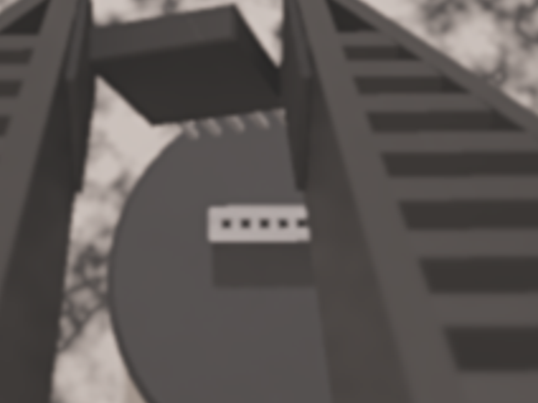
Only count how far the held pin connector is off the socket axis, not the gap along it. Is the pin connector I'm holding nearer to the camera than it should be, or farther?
It's nearer than it should be.
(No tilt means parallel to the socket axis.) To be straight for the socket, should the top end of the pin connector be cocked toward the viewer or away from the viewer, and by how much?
Toward the viewer, 2°
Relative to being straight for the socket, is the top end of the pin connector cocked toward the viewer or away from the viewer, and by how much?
Away from the viewer, 2°
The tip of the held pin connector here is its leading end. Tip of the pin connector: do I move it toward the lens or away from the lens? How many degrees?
Away from the lens, 2°
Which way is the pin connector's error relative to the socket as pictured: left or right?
Left
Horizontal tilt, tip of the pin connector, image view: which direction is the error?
Right
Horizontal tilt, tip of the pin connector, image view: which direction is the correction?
Left
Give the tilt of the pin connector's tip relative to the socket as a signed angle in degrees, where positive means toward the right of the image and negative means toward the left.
+15°
